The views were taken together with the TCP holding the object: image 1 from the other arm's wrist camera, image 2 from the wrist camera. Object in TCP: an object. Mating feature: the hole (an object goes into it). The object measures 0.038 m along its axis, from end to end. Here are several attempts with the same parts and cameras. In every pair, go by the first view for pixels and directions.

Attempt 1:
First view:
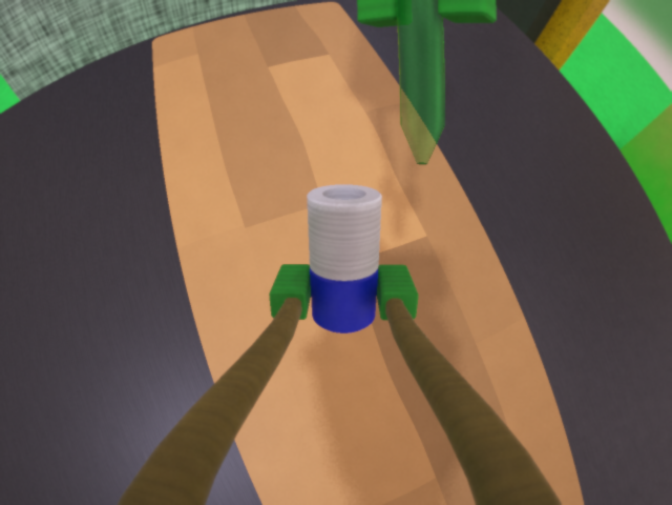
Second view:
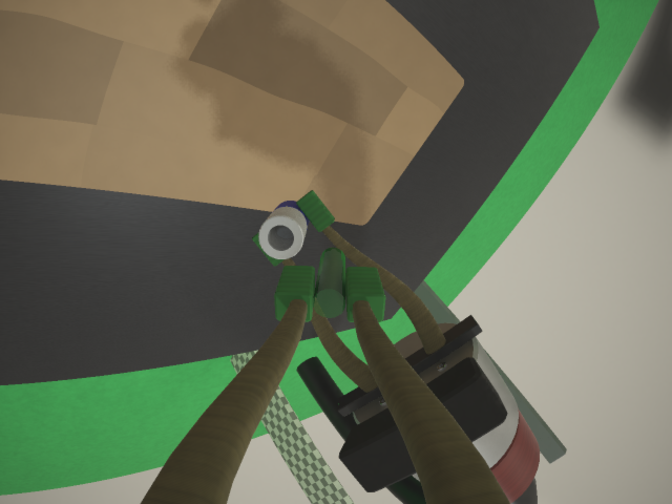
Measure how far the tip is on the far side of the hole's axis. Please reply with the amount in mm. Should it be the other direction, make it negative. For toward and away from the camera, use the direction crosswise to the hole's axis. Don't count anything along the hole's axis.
-12.3
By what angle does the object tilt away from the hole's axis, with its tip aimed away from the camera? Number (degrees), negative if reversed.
0
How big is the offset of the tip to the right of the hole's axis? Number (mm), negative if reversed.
16.0
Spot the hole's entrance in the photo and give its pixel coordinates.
[344, 193]

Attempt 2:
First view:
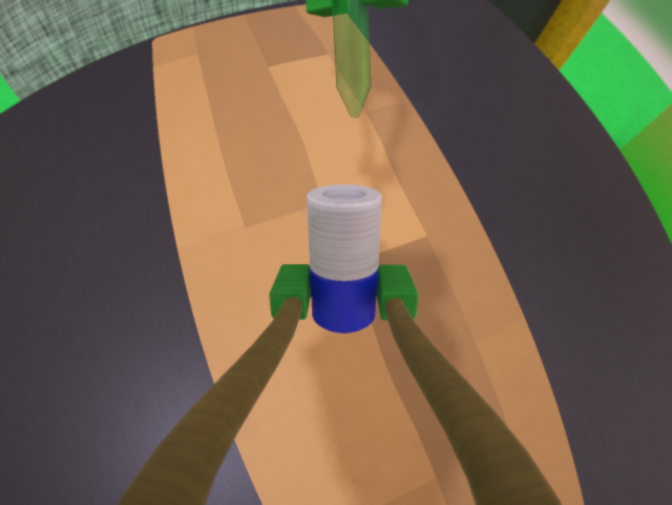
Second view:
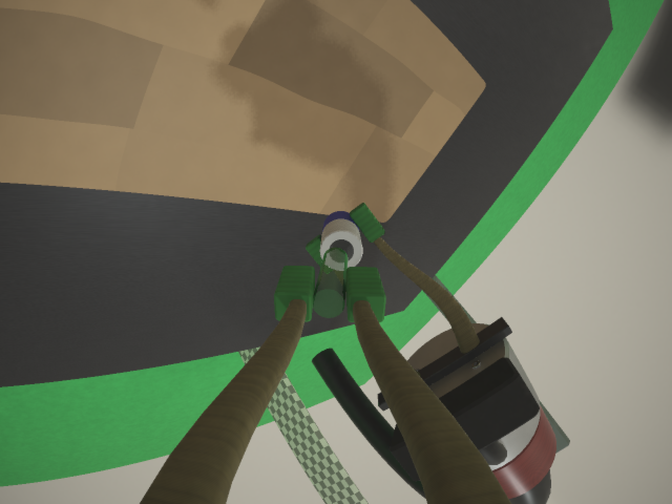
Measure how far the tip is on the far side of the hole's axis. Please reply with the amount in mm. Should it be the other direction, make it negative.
6.2
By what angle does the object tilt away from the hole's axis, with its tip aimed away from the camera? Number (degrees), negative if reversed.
-2
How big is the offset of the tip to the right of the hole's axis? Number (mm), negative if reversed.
2.4
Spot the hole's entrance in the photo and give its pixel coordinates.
[344, 193]

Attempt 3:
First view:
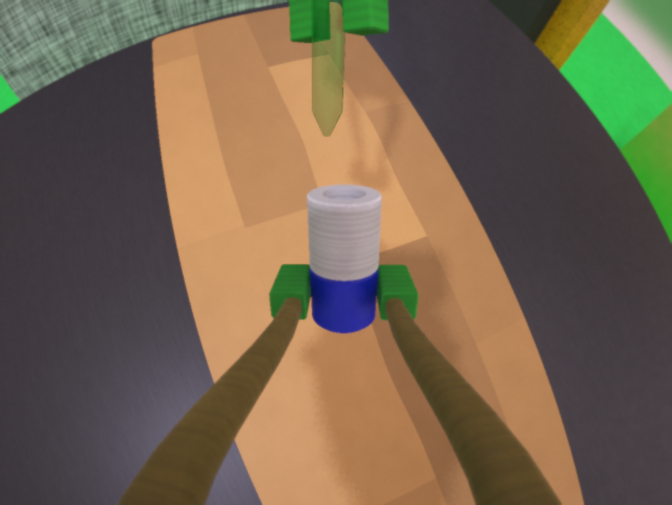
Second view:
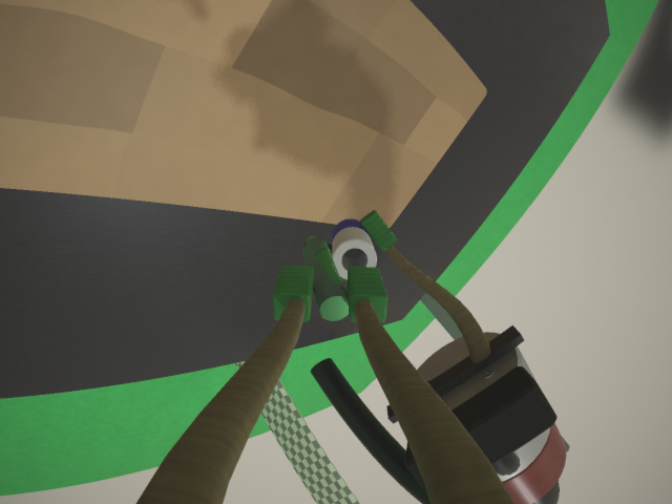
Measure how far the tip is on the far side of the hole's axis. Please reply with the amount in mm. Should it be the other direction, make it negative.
19.6
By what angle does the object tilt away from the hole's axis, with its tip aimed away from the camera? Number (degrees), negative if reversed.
16
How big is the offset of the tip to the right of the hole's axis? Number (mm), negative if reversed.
-4.4
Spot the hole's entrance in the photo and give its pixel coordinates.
[344, 193]

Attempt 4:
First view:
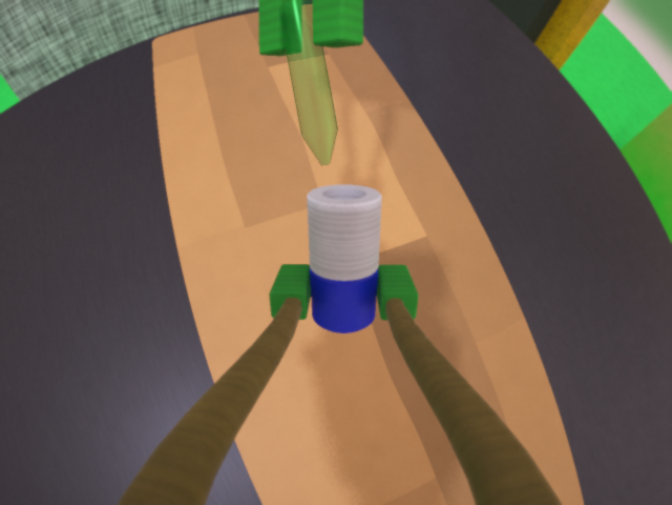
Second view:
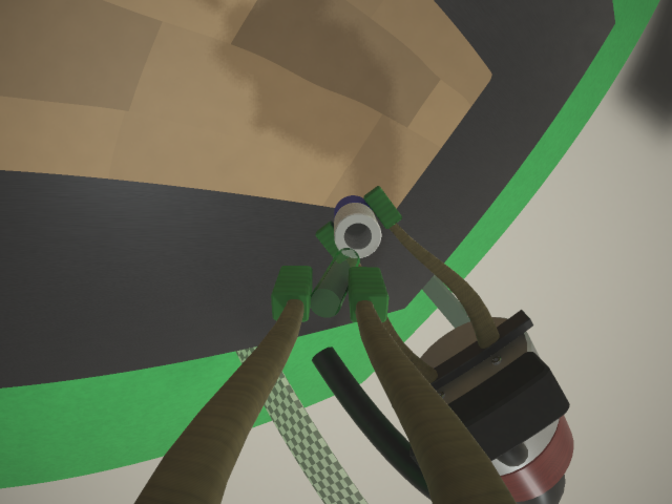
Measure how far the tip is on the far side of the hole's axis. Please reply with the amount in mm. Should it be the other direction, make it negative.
-0.9
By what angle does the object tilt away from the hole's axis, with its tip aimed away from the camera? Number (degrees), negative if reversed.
-8
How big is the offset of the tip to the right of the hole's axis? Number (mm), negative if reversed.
-4.3
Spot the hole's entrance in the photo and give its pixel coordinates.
[344, 193]
